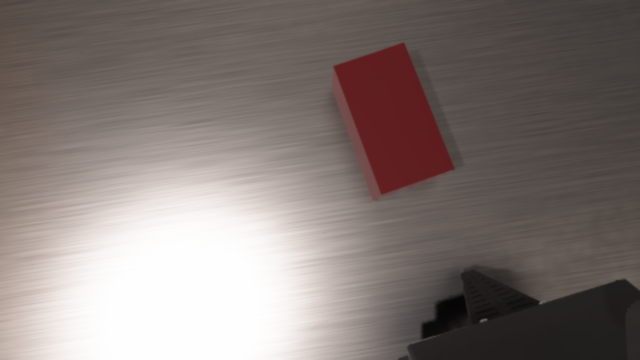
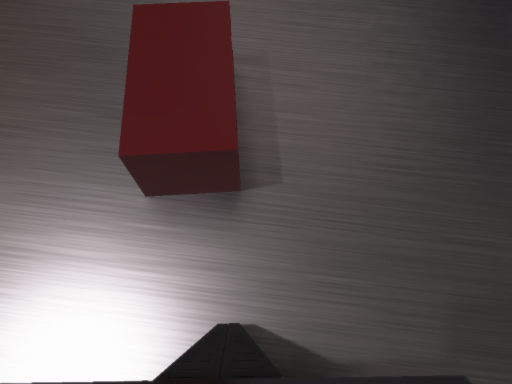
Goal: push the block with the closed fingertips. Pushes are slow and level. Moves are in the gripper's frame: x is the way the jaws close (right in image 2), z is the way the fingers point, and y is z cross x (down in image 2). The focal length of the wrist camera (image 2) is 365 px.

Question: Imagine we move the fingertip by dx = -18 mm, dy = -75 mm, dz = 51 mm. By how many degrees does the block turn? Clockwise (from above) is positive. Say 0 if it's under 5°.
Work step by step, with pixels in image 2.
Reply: The push goes from (228, 327) to (196, 142).
In image 2, it goes mostly up.
The center of mass is at (187, 98). Projected to the push's height, it's at (190, 109).
The push's line passes through the center of mass.
Pushing up, through the center of mass, slides it with almost no turn.
Answer: 0
